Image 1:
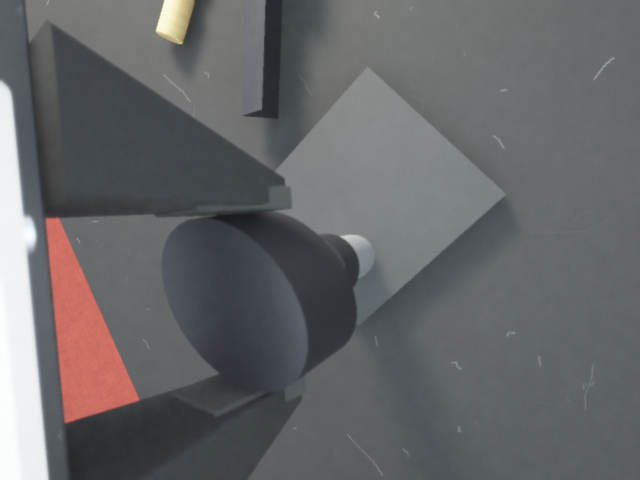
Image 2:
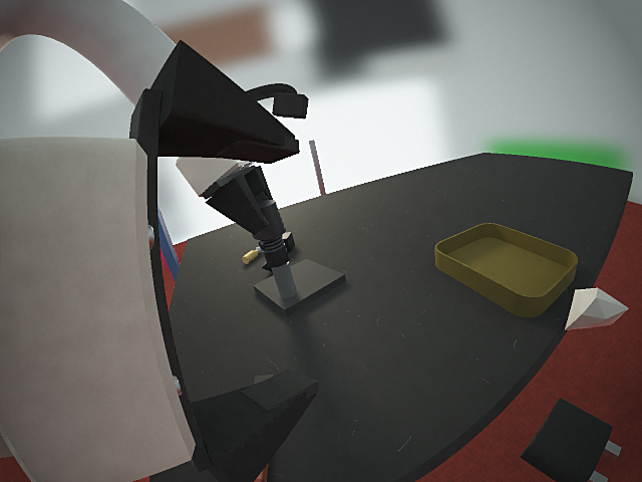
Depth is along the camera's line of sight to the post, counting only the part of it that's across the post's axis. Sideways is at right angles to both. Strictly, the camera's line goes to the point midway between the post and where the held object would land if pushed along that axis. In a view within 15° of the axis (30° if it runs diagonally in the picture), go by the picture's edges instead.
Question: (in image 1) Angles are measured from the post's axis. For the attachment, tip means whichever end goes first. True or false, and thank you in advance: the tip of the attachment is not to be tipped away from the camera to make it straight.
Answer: False
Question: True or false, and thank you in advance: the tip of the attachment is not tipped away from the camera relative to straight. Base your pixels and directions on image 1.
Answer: True
